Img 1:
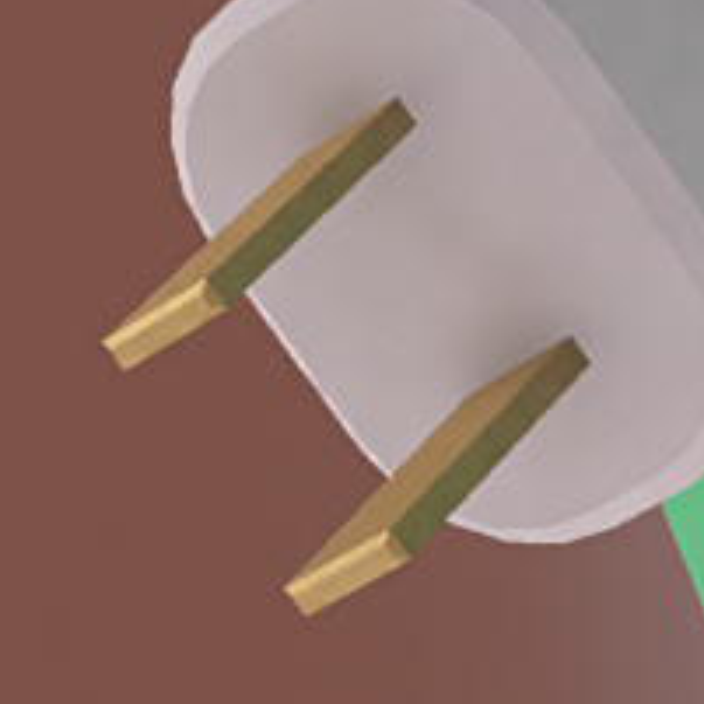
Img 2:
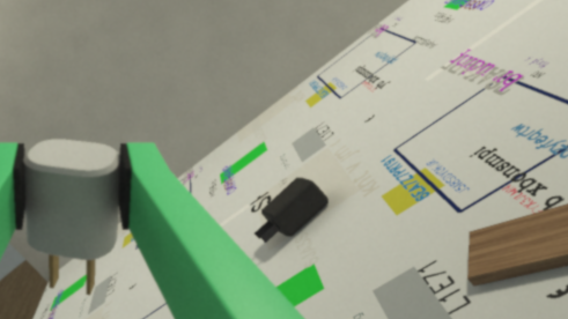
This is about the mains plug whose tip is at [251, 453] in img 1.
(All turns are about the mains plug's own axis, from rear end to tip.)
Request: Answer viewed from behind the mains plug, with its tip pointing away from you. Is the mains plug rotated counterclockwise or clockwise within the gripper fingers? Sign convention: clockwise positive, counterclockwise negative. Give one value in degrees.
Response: 16

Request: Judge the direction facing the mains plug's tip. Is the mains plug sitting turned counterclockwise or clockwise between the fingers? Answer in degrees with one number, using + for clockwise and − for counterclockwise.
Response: -16

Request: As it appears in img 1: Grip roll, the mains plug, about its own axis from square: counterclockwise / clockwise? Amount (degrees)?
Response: Counterclockwise, 16°

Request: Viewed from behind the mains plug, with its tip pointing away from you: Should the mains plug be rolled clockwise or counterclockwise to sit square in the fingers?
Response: Counterclockwise
